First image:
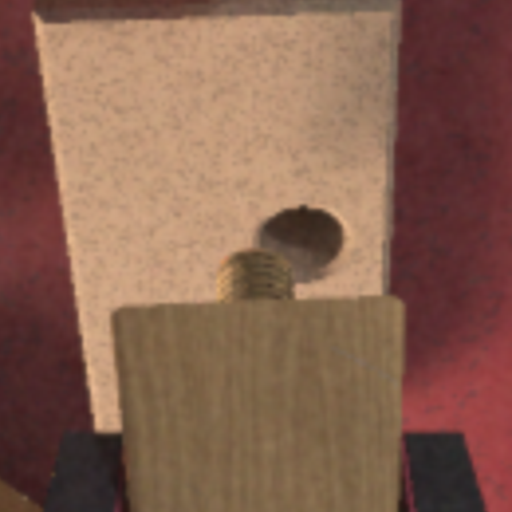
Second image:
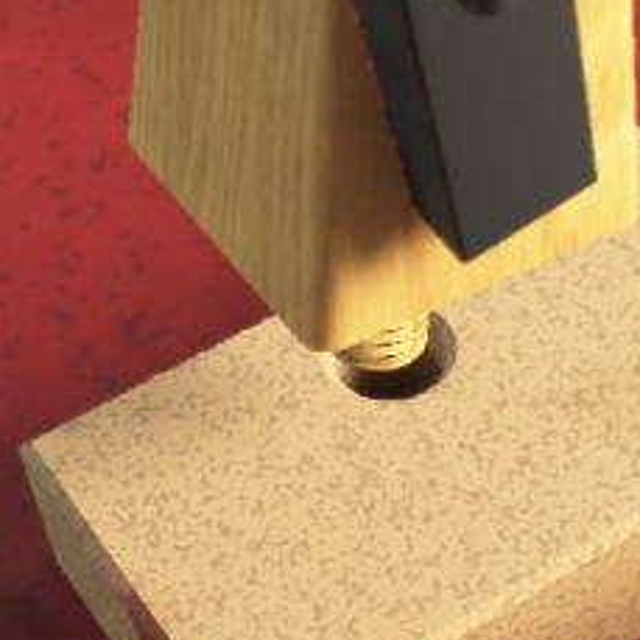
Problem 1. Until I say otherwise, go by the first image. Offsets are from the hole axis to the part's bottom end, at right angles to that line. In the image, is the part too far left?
Yes
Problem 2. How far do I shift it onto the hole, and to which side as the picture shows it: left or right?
6 mm to the right
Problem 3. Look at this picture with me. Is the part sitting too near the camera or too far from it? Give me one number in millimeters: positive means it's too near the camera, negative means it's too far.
+5 mm
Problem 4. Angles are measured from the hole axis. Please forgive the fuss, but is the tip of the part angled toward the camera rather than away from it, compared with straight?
Yes
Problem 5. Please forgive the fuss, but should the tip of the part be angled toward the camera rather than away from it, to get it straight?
No
